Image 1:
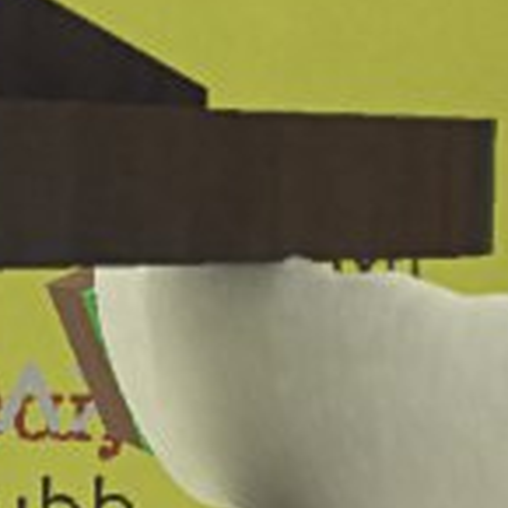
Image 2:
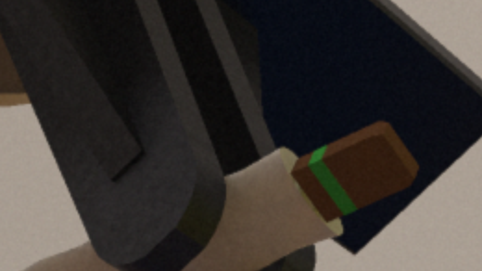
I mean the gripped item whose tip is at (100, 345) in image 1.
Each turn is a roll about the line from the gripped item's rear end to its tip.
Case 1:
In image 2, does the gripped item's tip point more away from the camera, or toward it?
Toward

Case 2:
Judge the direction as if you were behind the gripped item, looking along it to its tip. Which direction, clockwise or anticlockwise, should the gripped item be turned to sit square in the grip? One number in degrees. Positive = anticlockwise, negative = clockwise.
-24
